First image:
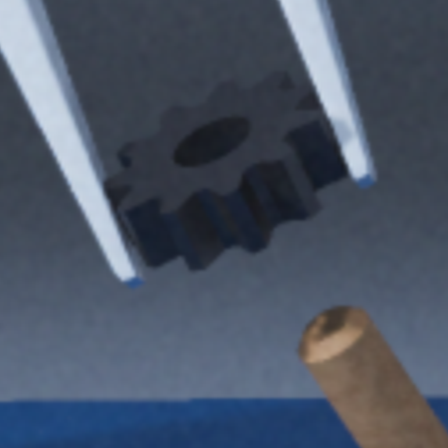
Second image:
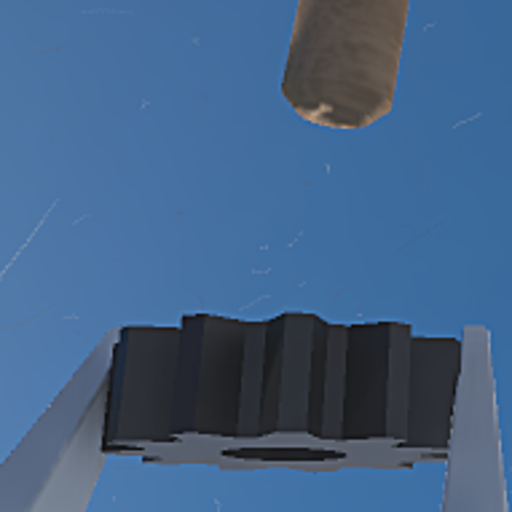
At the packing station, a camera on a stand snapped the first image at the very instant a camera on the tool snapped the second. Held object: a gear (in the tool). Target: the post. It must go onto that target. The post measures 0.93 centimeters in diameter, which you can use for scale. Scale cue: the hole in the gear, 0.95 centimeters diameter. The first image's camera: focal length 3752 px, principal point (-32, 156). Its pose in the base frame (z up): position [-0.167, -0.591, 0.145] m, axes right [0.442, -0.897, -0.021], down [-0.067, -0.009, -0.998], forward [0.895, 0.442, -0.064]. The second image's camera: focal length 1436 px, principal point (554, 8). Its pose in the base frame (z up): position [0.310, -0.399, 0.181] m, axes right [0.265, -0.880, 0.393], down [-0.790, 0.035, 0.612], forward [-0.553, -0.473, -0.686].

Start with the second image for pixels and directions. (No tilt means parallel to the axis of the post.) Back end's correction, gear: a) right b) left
b
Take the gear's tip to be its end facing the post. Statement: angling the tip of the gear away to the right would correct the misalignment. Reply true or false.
true
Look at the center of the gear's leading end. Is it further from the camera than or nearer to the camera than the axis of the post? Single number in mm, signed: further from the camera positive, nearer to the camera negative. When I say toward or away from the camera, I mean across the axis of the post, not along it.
0.0
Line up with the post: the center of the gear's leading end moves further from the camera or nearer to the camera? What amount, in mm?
0.0 mm
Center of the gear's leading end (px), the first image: (241, 198)
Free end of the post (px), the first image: (326, 324)
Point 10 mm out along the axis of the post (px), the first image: (282, 259)
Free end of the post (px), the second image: (333, 115)
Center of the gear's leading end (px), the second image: (291, 347)
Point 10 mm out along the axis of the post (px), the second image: (312, 232)
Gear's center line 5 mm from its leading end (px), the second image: (286, 413)
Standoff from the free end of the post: 19.1 mm
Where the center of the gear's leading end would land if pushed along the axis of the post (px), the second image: (333, 115)
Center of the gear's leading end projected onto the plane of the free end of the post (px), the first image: (326, 324)
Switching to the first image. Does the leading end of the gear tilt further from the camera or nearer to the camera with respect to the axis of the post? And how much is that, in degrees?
Further, 1 deg
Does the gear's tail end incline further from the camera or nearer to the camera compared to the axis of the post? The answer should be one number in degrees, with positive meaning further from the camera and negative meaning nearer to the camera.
-1
